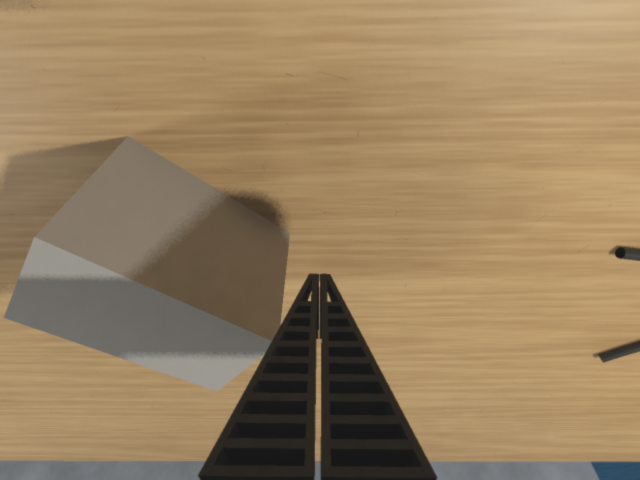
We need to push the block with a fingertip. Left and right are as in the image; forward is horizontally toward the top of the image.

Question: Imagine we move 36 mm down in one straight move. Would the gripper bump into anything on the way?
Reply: No
